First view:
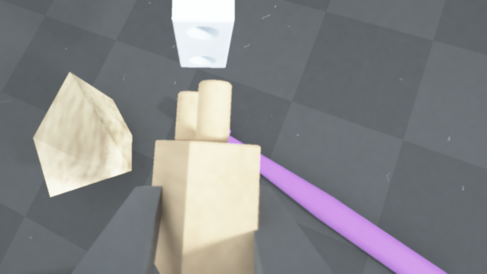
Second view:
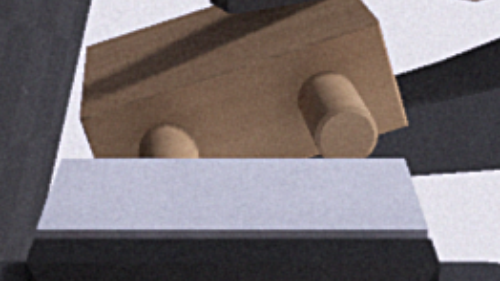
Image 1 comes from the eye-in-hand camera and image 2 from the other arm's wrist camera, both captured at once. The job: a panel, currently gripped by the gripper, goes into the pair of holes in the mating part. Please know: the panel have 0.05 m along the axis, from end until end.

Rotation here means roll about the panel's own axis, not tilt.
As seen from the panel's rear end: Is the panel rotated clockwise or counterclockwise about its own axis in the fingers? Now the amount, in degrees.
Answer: Clockwise, 16.6°
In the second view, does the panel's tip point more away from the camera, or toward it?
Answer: Toward
